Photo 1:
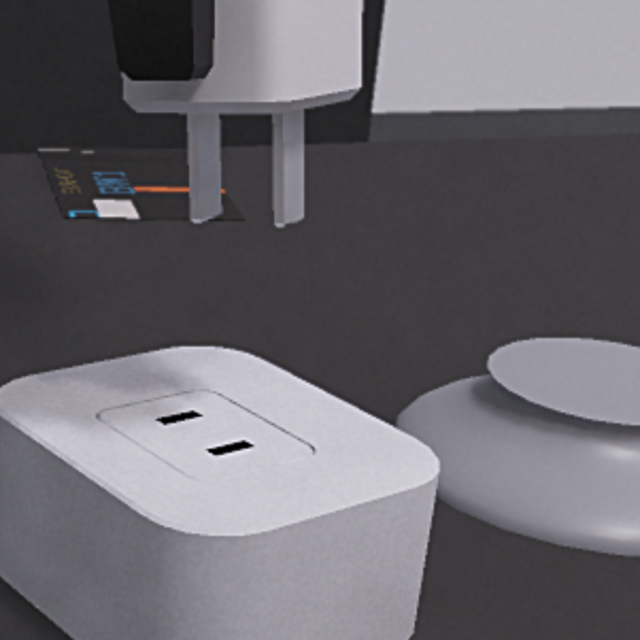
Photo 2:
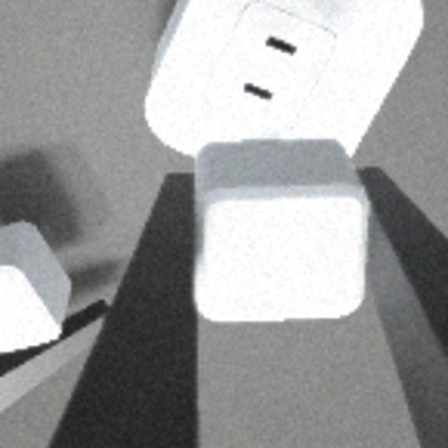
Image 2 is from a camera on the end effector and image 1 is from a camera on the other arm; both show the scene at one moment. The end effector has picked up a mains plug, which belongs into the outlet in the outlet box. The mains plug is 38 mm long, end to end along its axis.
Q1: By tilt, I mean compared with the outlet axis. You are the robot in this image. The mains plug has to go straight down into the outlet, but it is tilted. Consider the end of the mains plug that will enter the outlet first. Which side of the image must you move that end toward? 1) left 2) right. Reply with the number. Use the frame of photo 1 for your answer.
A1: 1
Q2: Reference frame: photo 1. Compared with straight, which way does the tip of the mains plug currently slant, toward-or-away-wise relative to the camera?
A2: Toward the camera
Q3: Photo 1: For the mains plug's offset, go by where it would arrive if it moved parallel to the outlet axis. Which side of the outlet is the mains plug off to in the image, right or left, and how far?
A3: Right, 4 mm
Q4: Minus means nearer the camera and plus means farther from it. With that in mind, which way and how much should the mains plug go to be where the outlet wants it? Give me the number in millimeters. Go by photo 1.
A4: +4 mm
